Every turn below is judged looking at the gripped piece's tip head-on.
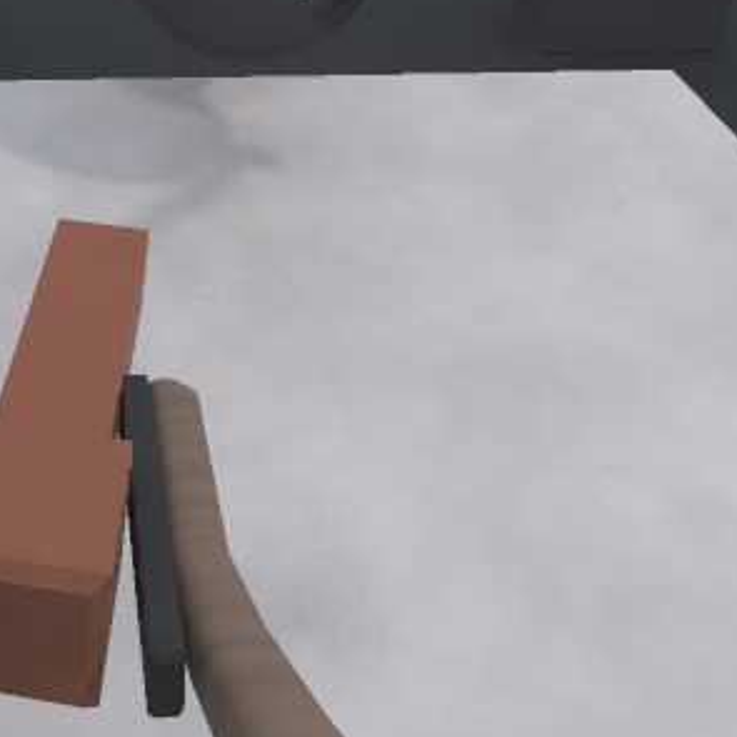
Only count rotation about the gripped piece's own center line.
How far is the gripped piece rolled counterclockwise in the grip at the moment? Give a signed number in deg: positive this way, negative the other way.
4
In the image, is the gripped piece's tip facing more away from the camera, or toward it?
away
